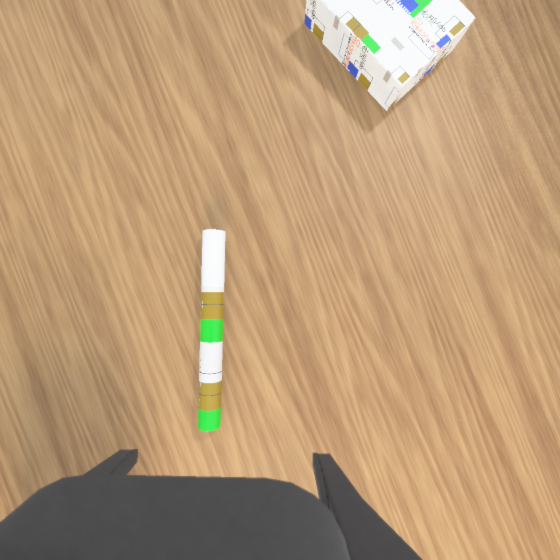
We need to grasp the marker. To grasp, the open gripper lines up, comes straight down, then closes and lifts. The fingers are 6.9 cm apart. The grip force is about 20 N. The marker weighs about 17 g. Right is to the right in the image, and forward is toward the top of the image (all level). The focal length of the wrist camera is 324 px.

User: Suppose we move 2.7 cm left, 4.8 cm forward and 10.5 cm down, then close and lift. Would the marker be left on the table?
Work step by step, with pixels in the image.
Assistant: Open fingertips: (164, 311) and (259, 313)
Their height above the table: 0.8 cm
Way in: clear.
The fingers overlap it by 0.8 cm from their tips.
Width at the pads: 1.5 cm
Once gripped, the pads press on it head-on.
Weight: about 17 g
Center of mass: (211, 327), 1.1 cm horizontally from the middle of where it's gripped
The pads can hold that.
Answer: No.

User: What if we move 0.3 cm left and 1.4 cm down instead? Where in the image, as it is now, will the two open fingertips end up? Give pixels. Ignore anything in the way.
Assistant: (145, 438) and (302, 441)

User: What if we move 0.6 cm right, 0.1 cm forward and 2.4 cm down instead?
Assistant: (172, 426) and (319, 429)

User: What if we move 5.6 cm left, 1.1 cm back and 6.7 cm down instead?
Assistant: (92, 416) and (207, 418)

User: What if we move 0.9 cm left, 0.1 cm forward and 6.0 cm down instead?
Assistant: (167, 399) and (286, 402)
